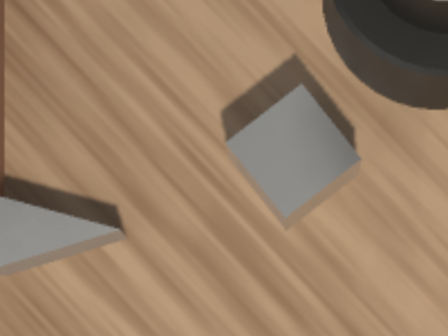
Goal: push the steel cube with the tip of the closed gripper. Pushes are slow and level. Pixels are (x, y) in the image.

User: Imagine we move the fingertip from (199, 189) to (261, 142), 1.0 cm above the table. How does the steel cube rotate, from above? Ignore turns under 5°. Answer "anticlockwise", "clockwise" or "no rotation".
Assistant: clockwise
